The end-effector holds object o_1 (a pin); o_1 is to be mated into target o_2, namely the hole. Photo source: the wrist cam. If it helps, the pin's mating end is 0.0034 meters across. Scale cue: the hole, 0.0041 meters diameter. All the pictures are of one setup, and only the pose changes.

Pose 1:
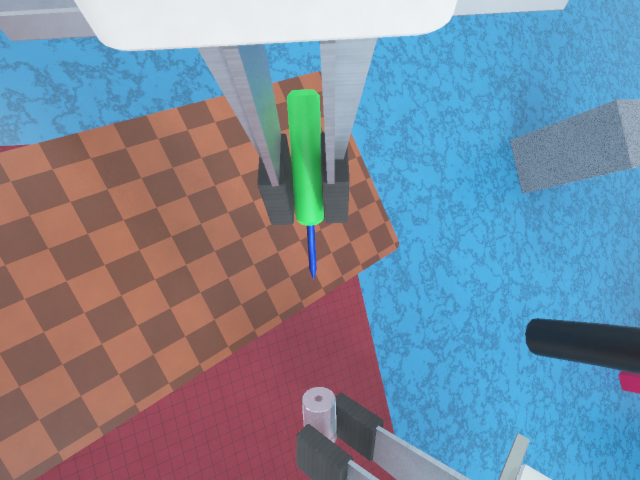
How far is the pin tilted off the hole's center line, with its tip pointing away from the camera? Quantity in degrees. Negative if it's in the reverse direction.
0
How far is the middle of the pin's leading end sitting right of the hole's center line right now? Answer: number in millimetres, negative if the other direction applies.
0.9
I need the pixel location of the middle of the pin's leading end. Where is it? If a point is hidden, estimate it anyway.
(313, 279)

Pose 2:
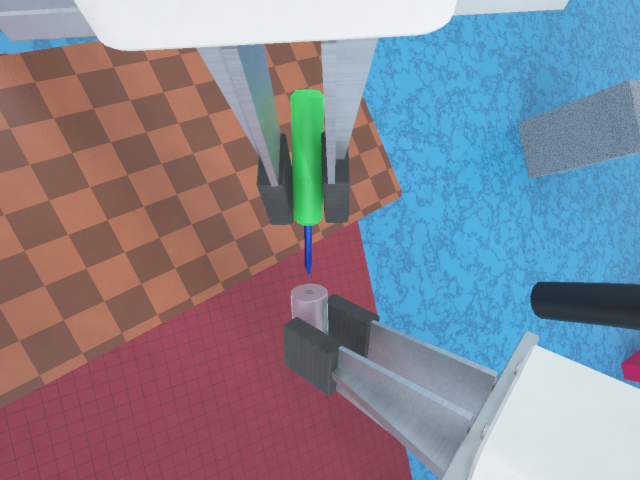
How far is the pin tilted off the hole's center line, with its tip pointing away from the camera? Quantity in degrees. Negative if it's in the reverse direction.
5
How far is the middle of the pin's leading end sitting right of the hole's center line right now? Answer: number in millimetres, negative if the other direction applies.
0.1
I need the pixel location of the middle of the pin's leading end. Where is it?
(308, 275)
